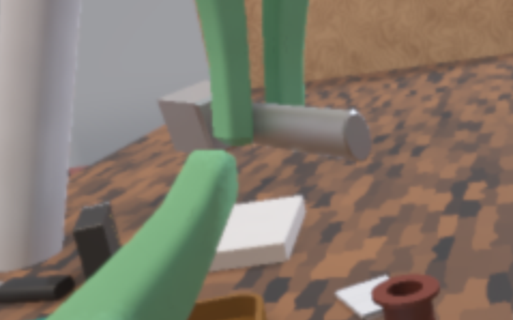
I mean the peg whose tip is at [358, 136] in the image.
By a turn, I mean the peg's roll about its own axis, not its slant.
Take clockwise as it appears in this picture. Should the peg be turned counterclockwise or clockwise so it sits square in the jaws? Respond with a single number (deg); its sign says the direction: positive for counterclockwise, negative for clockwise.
-17
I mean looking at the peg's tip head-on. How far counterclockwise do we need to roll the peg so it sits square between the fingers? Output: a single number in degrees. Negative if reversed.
-17
